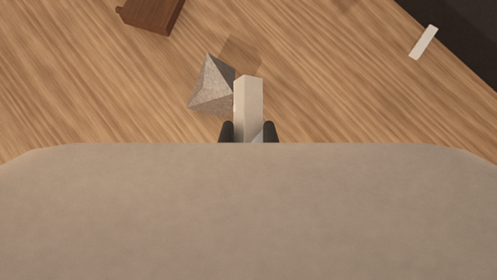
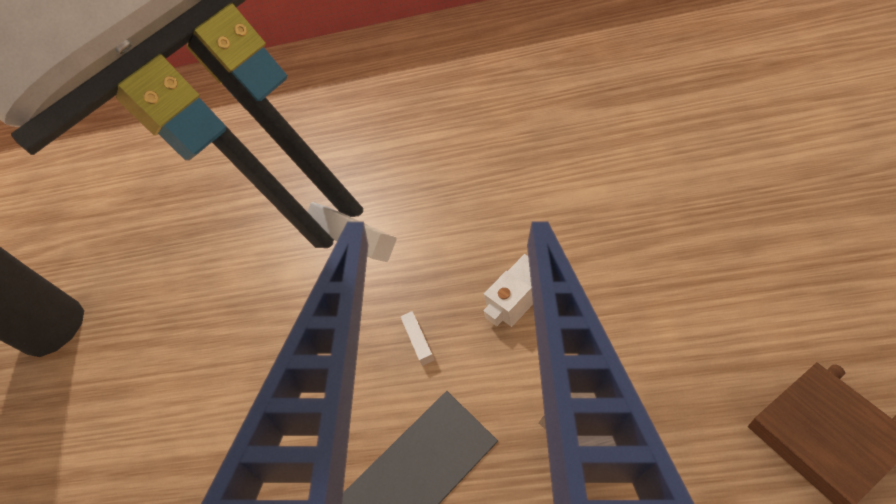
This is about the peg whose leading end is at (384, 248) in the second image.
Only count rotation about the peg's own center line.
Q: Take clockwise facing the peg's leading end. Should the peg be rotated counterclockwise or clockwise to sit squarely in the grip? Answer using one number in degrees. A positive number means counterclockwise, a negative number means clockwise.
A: -31

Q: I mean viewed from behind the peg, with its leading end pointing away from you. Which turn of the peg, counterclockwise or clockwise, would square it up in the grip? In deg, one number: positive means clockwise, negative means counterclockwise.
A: -31

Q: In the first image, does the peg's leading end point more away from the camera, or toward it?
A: away
